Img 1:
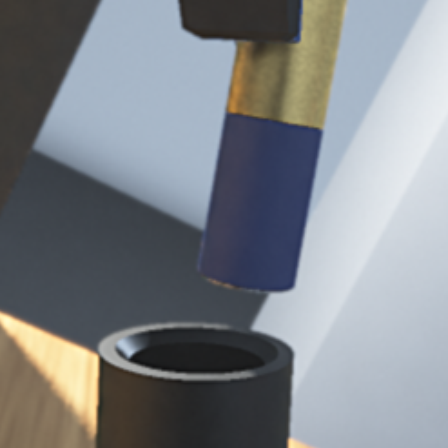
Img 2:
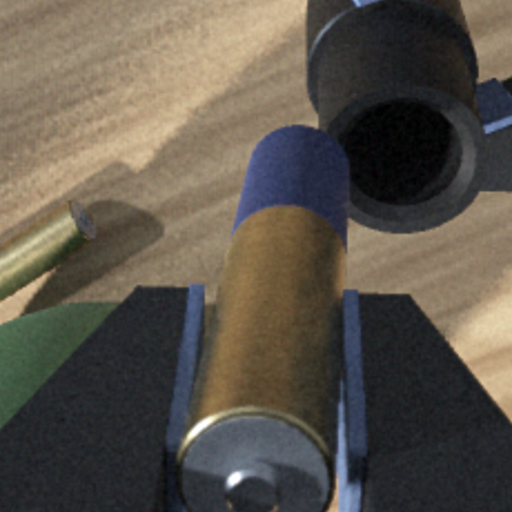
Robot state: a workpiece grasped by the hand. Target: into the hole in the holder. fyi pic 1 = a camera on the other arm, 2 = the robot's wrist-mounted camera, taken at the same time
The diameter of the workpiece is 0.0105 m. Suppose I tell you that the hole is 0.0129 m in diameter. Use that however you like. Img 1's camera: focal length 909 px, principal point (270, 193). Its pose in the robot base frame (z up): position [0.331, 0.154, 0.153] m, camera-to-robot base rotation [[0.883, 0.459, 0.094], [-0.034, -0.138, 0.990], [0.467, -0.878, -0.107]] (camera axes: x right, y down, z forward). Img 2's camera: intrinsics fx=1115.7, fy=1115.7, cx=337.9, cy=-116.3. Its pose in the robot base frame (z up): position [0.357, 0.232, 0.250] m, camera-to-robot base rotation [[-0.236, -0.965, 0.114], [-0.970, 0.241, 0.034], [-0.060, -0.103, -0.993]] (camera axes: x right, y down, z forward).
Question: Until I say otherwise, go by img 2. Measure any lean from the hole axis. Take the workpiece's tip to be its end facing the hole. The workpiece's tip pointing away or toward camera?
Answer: away
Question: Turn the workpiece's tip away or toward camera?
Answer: toward
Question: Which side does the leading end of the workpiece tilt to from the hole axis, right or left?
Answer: right
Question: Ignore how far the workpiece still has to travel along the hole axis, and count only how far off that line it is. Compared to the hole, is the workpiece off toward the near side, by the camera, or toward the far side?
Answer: Toward the near side, 2.5 mm.
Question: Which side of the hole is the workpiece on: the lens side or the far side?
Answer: the lens side
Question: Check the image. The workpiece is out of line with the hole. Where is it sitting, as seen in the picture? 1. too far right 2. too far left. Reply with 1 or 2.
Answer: 2
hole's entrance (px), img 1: (197, 348)
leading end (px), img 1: (245, 281)
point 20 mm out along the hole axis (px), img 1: (207, 136)
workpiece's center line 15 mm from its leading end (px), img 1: (270, 140)
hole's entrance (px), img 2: (404, 161)
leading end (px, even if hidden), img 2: (299, 170)
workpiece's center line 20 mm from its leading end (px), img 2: (284, 277)
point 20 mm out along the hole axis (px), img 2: (421, 283)
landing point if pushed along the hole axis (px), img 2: (299, 147)
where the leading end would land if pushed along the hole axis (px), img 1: (243, 322)
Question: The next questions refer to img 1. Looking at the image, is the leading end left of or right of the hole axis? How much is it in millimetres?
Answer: 4.5 mm right
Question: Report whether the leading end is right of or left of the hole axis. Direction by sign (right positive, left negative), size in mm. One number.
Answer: 4.5
